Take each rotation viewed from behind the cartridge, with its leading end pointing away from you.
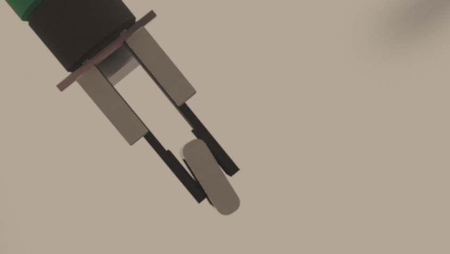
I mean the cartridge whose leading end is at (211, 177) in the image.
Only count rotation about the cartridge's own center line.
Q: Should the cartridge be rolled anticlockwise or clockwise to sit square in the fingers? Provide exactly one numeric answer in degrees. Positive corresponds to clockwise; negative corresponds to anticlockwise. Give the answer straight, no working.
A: 7.8
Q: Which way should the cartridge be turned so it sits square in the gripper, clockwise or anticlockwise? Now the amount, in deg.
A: clockwise, 7.8°
